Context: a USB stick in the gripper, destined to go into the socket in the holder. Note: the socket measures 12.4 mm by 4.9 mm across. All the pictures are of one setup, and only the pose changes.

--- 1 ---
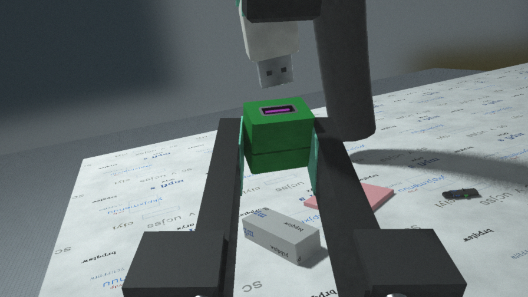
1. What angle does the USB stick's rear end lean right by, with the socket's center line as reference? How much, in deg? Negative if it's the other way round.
-10
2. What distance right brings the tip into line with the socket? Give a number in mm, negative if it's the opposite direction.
1.2
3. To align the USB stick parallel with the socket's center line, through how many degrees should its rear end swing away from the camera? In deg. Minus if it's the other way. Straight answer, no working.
3
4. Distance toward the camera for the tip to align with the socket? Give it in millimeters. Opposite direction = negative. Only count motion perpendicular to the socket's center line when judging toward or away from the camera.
0.8
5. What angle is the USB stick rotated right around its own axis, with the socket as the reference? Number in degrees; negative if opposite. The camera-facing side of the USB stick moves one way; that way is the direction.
-2
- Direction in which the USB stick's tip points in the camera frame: [0.14, 0.78, 0.62]

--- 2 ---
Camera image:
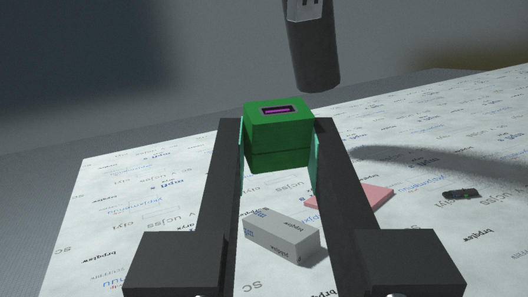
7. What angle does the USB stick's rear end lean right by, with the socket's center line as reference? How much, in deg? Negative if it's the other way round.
-2
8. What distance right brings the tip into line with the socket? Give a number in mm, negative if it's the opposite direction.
-6.4
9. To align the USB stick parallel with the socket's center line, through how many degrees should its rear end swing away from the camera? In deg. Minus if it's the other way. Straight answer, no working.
-6
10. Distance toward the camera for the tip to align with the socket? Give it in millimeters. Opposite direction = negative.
1.7
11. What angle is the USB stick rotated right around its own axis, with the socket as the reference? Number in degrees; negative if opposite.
24
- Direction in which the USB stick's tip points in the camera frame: [-0.01, 0.86, 0.50]

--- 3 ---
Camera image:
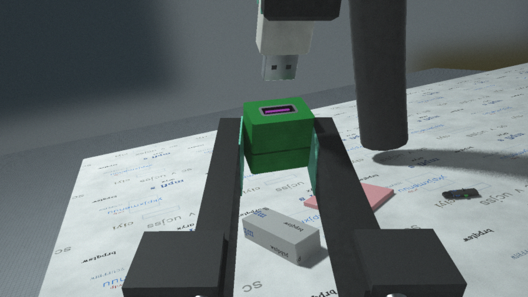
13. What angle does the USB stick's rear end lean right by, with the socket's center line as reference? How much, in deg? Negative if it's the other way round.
3
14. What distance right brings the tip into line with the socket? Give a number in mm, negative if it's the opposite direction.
0.9
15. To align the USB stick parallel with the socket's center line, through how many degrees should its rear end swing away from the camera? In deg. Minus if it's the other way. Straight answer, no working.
9
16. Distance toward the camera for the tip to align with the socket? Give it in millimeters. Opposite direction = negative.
4.0
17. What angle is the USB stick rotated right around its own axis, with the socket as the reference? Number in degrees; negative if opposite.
-3
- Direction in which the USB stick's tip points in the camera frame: [-0.09, 0.70, 0.70]

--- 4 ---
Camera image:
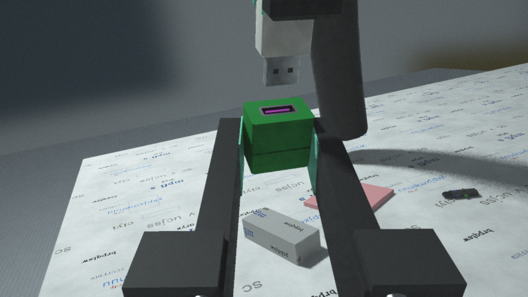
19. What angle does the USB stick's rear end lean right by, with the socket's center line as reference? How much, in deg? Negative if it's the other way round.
0
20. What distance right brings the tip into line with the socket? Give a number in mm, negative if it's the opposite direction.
0.0
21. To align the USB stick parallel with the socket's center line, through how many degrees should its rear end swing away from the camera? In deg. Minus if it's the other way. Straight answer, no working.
0
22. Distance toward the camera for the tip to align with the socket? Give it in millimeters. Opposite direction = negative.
0.0
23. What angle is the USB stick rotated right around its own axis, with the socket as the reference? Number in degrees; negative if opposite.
0
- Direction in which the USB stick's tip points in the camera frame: [-0.04, 0.81, 0.59]
